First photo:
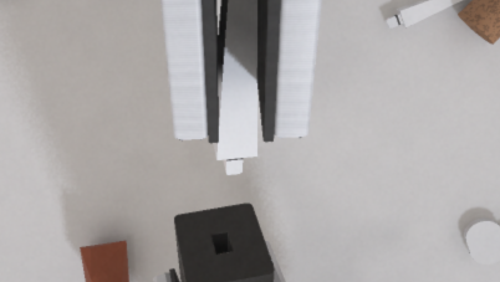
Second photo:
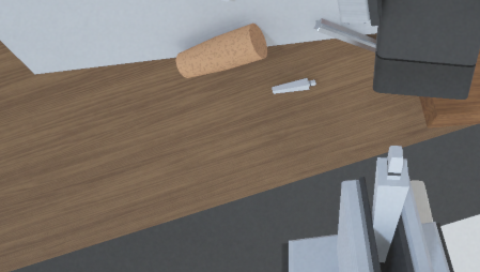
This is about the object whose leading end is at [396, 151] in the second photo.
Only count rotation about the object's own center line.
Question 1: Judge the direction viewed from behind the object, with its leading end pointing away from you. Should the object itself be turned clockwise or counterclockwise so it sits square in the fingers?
clockwise
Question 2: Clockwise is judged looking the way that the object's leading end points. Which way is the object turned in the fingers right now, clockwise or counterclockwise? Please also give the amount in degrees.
counterclockwise, 8.6°
